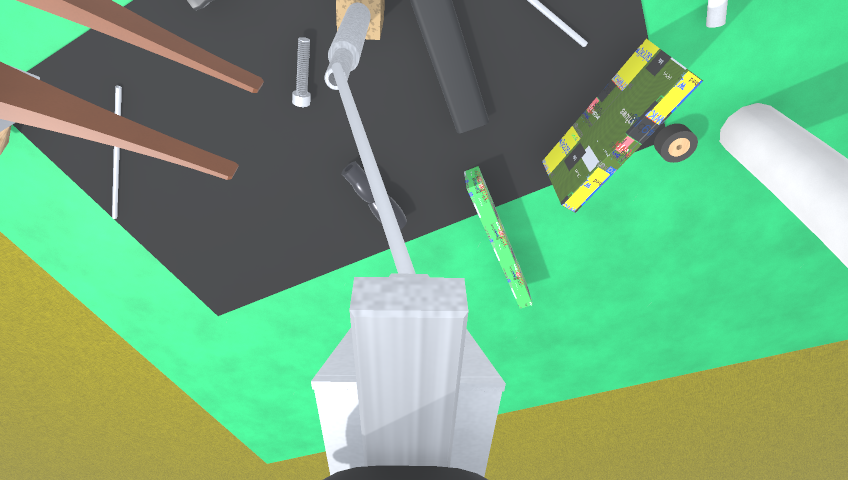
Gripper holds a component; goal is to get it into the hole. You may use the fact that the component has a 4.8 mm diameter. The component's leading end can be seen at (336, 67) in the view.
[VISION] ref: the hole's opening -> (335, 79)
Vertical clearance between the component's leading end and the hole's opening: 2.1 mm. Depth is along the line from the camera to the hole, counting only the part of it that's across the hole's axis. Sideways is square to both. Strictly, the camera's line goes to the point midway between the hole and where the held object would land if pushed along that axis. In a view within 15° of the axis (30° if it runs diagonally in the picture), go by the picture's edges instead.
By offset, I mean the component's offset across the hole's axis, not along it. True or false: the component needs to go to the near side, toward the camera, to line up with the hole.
False

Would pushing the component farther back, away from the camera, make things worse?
No
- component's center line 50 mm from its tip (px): (356, 125)
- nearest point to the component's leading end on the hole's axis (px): (335, 80)

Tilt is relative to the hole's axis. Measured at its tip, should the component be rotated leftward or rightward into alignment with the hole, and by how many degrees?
Rightward, 17°

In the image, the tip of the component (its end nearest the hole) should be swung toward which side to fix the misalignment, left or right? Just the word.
right
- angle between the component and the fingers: 18°
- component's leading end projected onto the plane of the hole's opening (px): (337, 66)
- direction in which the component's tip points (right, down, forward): [-0.26, -0.70, 0.67]

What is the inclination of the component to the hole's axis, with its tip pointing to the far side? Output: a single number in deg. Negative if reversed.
-1
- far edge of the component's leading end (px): (335, 72)
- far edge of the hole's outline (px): (333, 85)
